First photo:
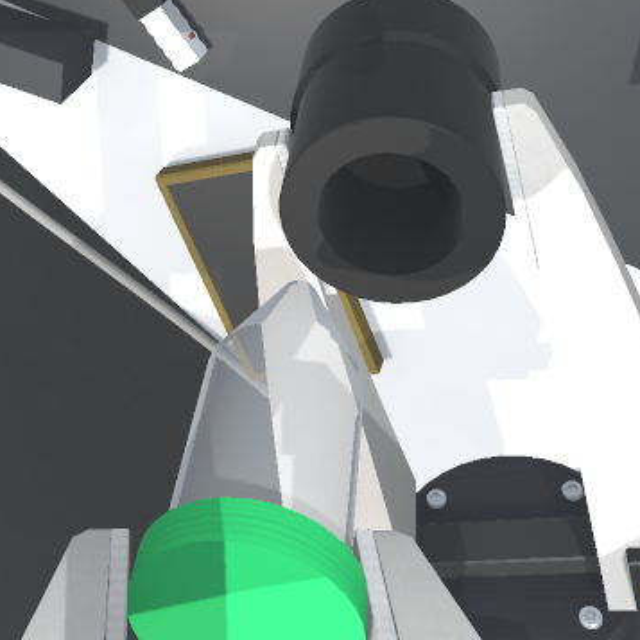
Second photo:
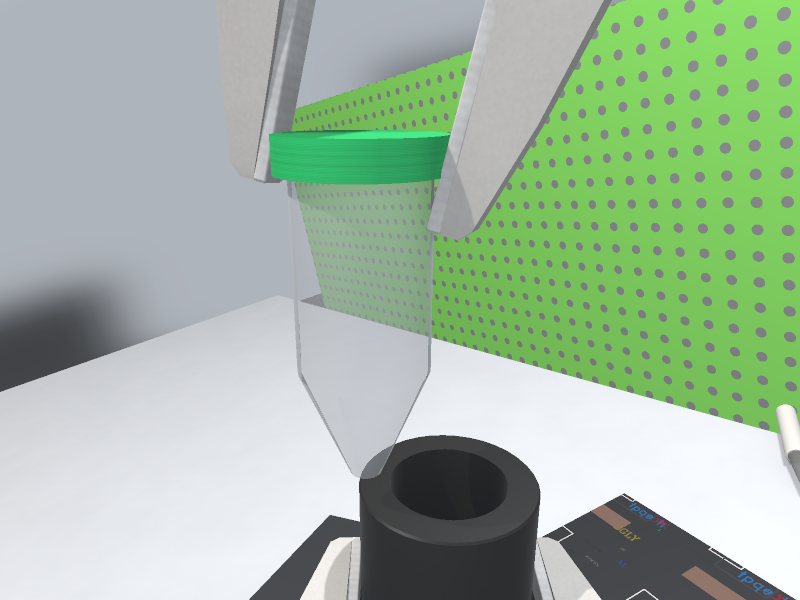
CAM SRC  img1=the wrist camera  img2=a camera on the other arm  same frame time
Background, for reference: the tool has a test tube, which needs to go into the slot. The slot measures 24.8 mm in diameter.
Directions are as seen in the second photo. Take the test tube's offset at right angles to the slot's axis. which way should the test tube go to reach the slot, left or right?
right
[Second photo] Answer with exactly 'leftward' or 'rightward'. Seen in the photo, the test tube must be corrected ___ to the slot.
rightward
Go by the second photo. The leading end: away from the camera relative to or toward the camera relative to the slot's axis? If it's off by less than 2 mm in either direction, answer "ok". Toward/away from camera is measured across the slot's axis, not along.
toward
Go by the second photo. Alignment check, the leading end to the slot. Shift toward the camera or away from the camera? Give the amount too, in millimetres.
away, 8.2 mm
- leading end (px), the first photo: (299, 294)
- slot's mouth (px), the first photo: (390, 215)
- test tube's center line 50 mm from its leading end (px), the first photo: (258, 535)
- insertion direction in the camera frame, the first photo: [0.20, -0.47, 0.86]
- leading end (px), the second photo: (366, 469)
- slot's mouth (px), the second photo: (448, 481)
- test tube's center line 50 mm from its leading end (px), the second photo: (361, 214)
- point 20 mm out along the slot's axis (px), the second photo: (451, 396)
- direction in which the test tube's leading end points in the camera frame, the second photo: [0.00, 0.95, 0.31]
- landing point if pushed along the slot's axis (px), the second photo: (366, 504)
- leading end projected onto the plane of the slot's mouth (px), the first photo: (304, 265)
